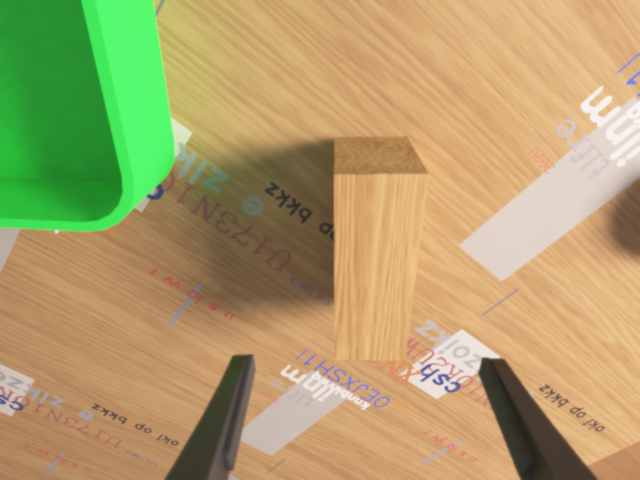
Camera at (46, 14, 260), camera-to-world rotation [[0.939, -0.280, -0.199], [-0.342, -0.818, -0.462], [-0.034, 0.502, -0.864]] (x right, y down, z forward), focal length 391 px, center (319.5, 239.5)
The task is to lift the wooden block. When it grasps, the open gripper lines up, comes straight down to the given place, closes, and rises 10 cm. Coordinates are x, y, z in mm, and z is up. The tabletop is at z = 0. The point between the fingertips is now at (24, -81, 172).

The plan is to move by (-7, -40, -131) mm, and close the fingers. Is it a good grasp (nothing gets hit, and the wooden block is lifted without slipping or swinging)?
Yes

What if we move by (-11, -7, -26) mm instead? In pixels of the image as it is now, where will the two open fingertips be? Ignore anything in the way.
(248, 328) and (430, 330)
